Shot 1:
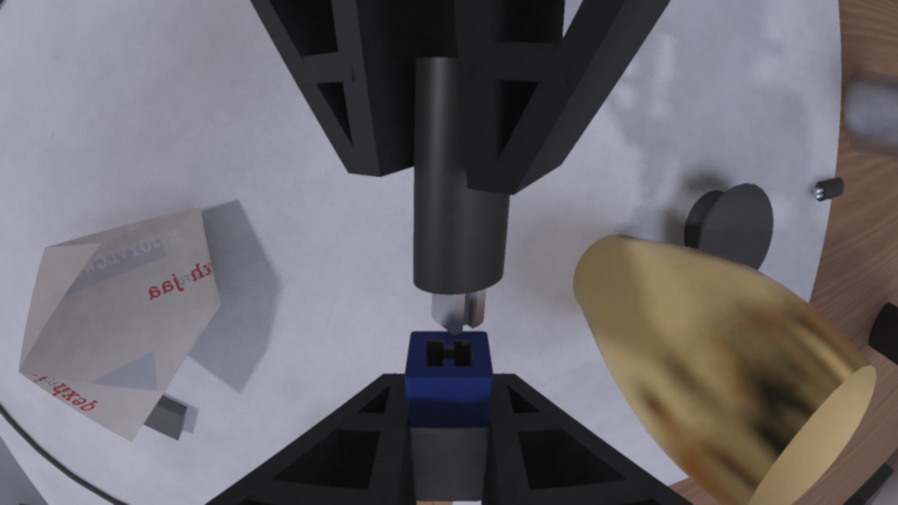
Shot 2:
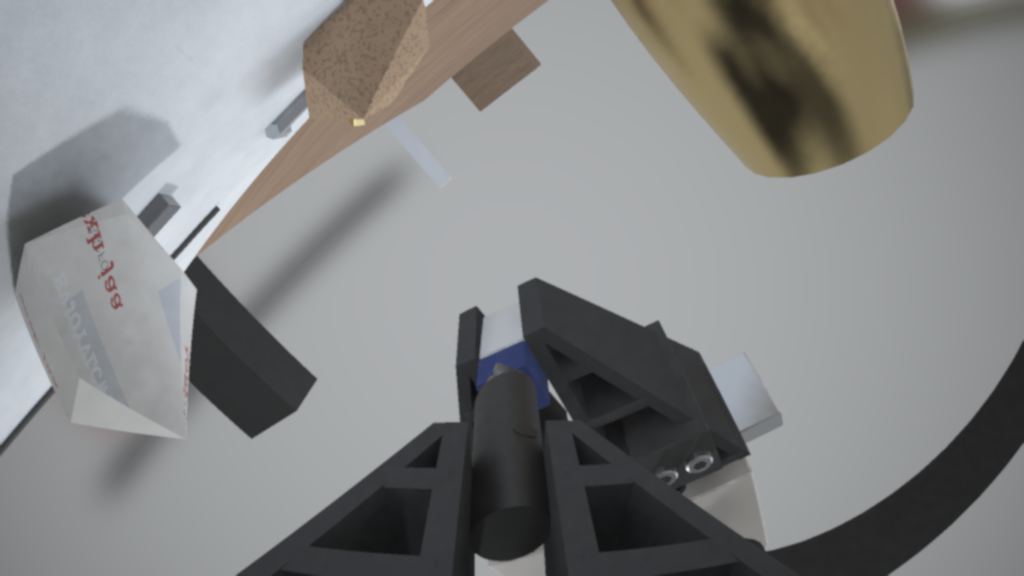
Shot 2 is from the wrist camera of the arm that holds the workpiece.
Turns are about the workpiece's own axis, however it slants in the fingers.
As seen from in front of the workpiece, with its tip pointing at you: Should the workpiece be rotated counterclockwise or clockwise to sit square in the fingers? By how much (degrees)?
25° clockwise

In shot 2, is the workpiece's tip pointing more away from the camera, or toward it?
away

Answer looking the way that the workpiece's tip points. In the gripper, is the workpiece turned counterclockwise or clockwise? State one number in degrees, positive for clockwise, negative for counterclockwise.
25

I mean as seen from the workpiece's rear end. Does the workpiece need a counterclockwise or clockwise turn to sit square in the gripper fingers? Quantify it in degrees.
25° counterclockwise
